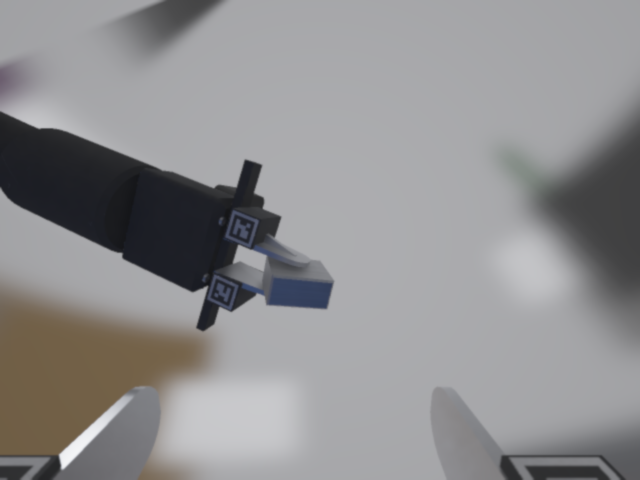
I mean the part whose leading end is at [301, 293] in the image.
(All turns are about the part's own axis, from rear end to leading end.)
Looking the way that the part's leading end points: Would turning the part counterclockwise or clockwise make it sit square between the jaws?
Counterclockwise
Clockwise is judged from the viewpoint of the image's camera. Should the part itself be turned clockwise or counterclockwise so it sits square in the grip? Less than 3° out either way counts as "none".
Clockwise
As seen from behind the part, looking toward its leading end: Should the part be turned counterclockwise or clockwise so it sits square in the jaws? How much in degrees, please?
Counterclockwise, 7°
